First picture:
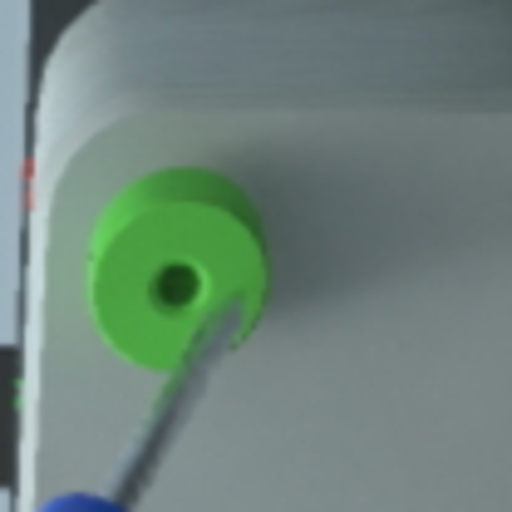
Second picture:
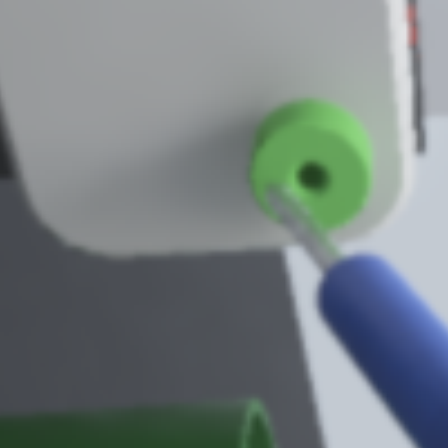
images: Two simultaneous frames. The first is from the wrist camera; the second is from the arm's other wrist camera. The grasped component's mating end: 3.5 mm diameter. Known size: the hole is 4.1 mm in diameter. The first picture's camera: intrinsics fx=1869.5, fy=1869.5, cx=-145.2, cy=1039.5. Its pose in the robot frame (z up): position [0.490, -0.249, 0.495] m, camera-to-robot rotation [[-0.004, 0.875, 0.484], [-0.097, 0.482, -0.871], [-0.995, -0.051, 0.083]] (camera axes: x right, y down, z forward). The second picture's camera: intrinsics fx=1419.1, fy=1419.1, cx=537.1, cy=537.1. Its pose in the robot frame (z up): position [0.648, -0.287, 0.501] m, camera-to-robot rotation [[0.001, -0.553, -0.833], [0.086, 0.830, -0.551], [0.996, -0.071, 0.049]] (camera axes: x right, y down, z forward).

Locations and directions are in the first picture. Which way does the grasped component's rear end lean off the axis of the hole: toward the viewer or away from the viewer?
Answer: Away
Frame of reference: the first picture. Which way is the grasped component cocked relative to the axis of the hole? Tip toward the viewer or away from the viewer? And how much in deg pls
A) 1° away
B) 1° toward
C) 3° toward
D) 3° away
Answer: C
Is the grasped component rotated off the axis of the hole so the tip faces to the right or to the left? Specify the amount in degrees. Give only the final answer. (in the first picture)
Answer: 20° right
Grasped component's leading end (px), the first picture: (241, 290)
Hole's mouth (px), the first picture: (179, 288)
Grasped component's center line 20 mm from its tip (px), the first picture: (174, 405)
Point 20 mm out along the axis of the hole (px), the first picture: (185, 385)
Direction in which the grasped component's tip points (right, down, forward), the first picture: [0.41, -0.72, 0.56]
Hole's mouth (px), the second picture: (310, 180)
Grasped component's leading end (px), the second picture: (268, 183)
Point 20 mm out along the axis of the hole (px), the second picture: (304, 253)
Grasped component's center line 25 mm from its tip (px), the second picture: (319, 246)
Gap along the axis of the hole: 0 mm
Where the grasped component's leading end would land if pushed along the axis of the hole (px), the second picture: (268, 182)
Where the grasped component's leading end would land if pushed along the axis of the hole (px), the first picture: (241, 289)
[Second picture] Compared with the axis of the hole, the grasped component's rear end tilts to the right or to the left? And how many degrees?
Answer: 17° right
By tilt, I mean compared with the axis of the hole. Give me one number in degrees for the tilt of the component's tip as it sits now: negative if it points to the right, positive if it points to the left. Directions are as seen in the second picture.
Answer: +17°
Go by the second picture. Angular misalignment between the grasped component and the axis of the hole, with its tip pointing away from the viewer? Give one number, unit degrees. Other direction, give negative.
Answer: 11
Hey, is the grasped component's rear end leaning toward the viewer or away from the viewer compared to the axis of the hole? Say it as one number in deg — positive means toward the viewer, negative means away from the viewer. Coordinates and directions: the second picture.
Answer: 11
